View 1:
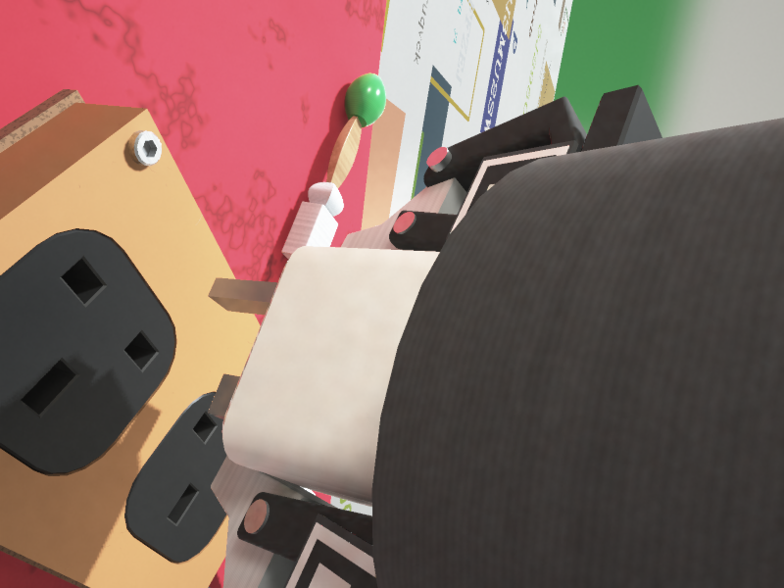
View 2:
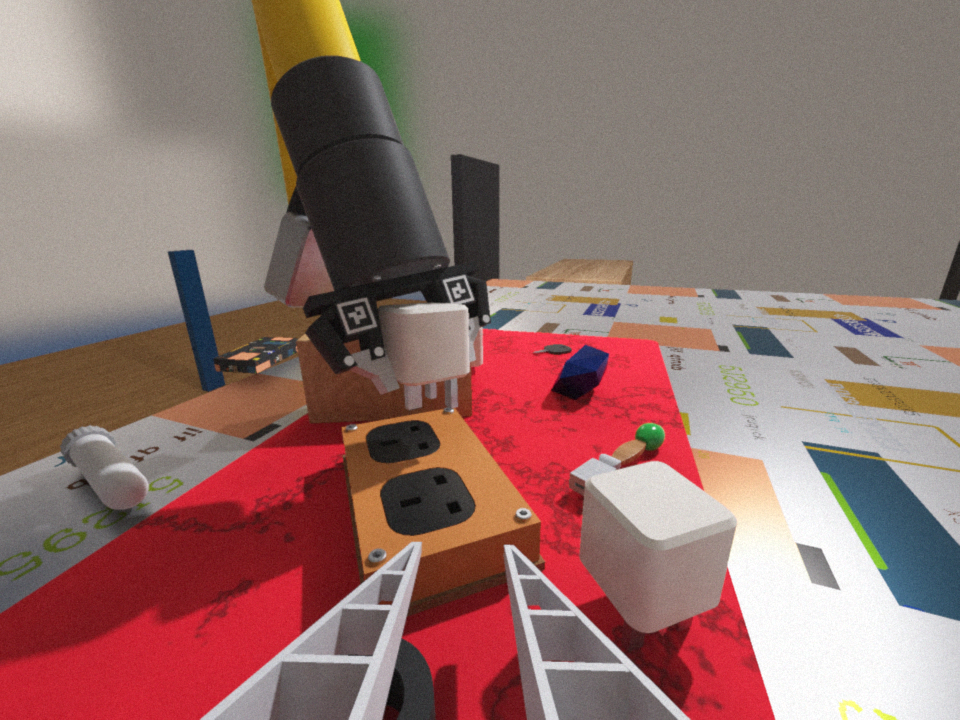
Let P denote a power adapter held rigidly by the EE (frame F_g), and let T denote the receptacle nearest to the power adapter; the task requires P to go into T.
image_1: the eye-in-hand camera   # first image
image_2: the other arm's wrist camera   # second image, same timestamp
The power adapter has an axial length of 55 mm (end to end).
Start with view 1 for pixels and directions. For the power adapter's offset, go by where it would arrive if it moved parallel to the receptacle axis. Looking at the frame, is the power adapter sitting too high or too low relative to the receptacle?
Too high
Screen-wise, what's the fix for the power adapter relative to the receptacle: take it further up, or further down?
Take it further down on the screen.
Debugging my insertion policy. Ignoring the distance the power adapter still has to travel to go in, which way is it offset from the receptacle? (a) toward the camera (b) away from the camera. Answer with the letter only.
b
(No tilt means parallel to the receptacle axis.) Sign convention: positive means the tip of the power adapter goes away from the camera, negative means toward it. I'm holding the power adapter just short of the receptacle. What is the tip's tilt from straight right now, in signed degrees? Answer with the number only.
5
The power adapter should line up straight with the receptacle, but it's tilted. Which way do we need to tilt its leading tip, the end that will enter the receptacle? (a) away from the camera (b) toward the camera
b
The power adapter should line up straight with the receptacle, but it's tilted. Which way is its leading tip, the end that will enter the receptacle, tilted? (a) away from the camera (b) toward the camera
a
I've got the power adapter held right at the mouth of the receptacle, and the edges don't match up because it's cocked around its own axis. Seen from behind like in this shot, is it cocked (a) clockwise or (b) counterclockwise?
b
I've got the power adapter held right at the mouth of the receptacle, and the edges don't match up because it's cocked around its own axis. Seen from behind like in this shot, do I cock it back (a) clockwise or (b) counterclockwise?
a
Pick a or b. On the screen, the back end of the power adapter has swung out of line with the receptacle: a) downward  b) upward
b
